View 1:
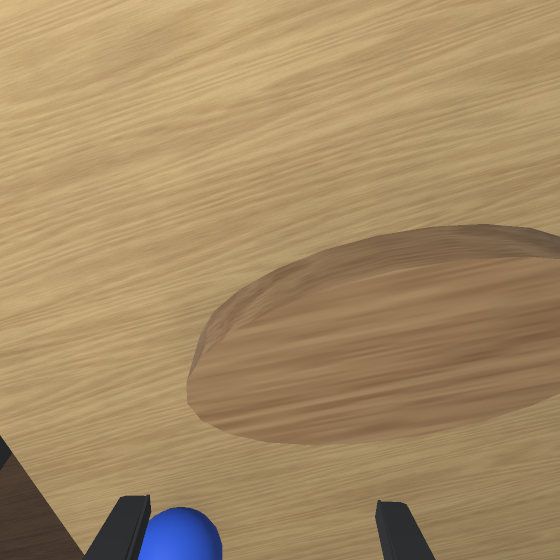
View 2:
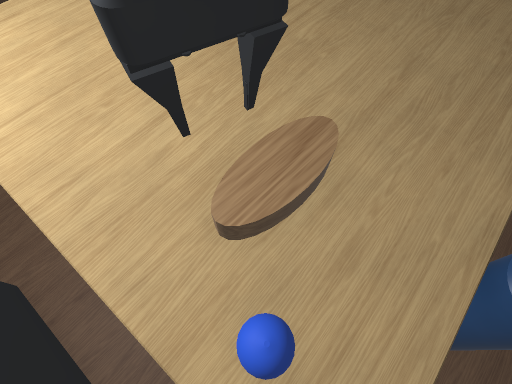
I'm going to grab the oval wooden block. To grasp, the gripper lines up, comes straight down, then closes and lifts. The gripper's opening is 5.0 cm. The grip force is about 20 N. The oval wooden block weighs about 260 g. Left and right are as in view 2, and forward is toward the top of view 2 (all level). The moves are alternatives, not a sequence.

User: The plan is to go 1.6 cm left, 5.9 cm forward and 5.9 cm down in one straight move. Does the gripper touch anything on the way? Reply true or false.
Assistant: false

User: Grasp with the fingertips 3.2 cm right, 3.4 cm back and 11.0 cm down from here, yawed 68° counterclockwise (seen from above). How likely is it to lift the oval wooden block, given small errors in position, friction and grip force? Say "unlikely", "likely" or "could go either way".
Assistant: unlikely

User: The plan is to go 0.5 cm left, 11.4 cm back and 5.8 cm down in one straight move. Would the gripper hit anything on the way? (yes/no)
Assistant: no

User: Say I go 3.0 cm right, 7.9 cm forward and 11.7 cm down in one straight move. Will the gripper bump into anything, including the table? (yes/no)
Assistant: no
